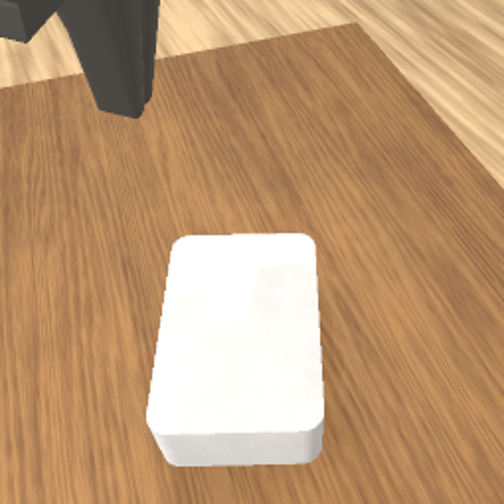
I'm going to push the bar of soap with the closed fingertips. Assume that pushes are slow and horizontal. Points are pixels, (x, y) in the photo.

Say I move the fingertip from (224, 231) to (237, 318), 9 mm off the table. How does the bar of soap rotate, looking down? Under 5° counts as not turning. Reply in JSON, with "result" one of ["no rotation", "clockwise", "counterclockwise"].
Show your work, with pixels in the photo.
In the photo, it goes mostly down.
The center of mass is at (243, 341). Projected to the push's height, it's at (243, 346).
The push's line passes through the center of mass.
Pushing down, through the center of mass, slides it with almost no turn.
Answer: {"result": "no rotation"}
